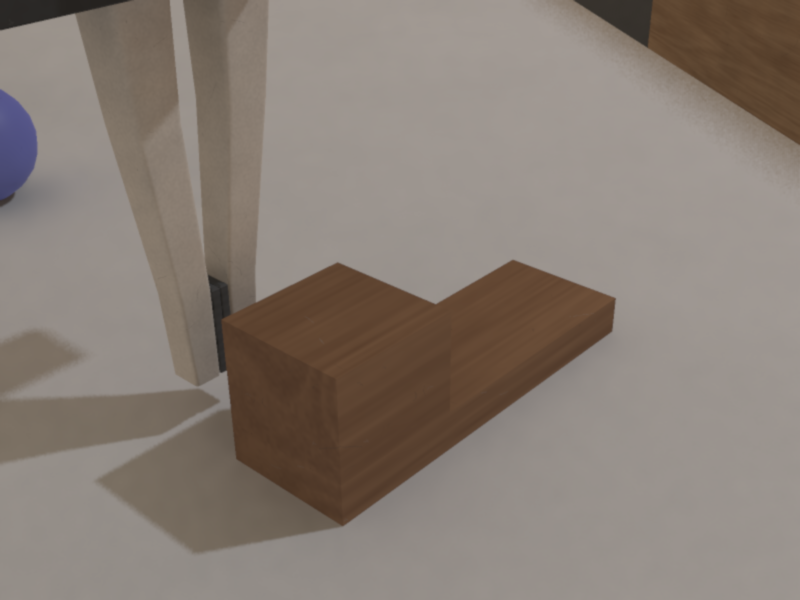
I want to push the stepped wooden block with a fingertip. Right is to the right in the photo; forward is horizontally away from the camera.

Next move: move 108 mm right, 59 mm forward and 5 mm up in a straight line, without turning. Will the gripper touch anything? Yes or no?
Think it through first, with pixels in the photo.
Path of the gripper's tip: (216, 363) to (588, 243)
Height above the table: 14 mm to 19 mm
Nothing is in the way.
Answer: No
